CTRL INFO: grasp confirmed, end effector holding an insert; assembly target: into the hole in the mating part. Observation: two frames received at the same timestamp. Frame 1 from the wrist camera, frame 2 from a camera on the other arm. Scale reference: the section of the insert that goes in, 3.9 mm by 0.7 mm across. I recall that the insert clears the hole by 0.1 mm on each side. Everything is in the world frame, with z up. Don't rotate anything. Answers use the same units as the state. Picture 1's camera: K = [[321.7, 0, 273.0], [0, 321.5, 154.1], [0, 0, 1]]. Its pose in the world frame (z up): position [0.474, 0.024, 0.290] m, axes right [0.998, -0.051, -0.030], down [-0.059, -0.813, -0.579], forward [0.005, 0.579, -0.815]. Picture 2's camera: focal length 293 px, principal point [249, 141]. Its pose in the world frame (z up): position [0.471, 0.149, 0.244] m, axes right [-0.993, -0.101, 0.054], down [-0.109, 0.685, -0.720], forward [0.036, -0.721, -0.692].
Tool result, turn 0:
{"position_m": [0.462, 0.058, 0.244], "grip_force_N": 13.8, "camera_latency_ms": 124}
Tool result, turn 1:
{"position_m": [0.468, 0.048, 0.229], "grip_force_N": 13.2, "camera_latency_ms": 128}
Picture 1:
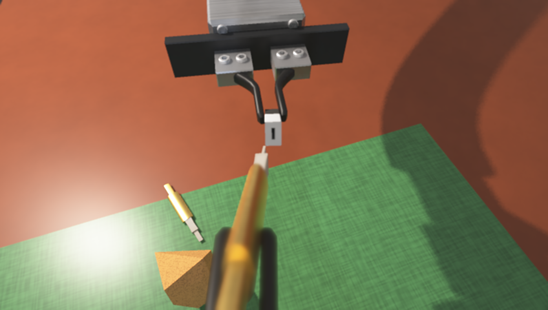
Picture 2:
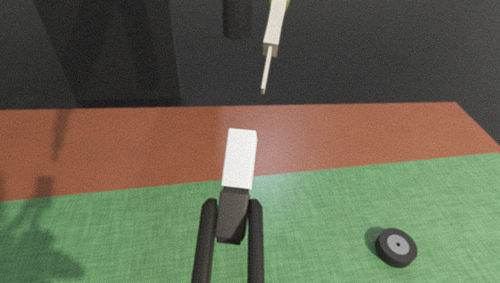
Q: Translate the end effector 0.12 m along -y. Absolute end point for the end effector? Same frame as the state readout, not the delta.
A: [0.468, -0.072, 0.229]

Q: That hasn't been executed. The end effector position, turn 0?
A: [0.462, 0.058, 0.244]

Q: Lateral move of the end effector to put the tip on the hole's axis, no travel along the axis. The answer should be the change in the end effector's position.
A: [0.003, 0.001, 0.002]
